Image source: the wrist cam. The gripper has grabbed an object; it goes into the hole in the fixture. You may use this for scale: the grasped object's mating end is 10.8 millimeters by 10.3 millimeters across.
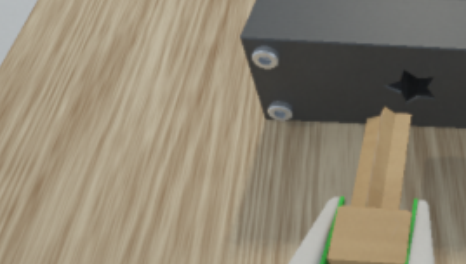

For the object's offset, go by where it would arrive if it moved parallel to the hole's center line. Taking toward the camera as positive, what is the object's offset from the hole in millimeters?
1.3 mm
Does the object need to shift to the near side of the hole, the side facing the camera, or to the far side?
far
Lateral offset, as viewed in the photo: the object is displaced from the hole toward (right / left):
Left
